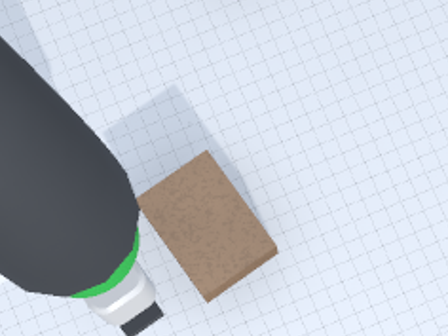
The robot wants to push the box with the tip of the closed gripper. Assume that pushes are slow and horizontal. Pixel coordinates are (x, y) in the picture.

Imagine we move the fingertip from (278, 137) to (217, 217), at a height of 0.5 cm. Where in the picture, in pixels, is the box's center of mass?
(207, 226)

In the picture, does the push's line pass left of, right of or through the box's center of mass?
Through it

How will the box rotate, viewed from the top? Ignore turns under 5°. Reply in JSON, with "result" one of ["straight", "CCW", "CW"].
{"result": "straight"}
